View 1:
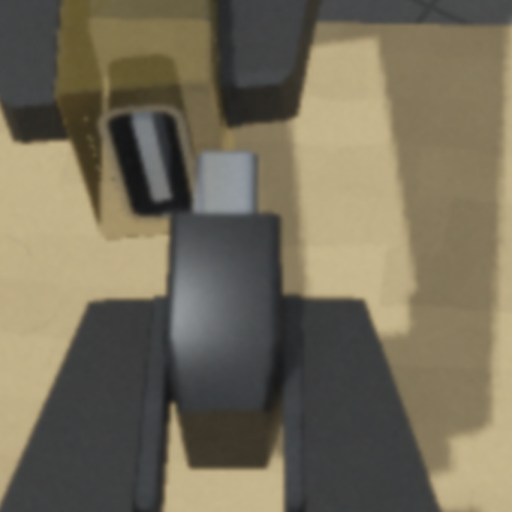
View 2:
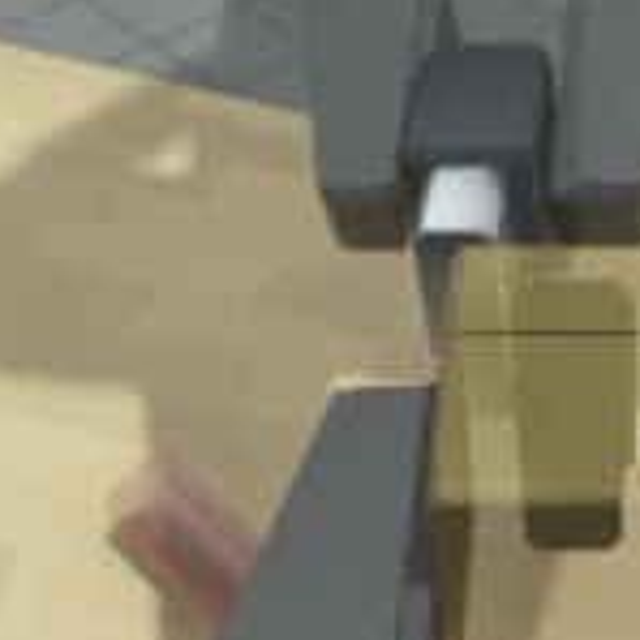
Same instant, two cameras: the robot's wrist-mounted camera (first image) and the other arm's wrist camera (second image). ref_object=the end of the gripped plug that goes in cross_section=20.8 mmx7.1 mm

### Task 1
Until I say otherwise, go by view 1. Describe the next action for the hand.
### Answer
Tilt the gripped plug's back end 3 degrees right and 4 degrees towards the camera, pivoting on its leading end. Turn it 4 degrees counterclockwise, as seen from its back end. Move the gripped plug 8.9 mm left and 1.5 mm away from the camera. Then push it straight in.
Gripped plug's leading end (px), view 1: (230, 196)
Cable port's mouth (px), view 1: (152, 166)
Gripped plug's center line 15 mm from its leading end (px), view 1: (228, 319)
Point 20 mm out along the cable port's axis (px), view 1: (151, 320)
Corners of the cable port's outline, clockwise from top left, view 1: (103, 114), (173, 108), (196, 213), (133, 218)
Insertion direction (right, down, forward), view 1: [-0.06, -0.76, 0.65]
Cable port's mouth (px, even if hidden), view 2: (574, 383)
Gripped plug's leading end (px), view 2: (465, 328)
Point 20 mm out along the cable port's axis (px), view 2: (581, 210)
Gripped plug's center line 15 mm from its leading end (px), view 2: (488, 211)
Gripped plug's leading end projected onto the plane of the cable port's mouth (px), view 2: (460, 379)
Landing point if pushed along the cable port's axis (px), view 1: (229, 157)
